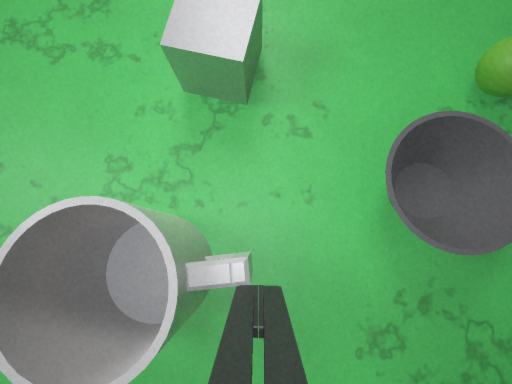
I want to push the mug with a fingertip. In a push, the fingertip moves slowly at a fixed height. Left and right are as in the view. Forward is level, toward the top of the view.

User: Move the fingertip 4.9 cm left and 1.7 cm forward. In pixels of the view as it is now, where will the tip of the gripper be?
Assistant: (146, 247)

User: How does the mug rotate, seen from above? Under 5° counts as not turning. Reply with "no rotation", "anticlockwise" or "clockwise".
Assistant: anticlockwise
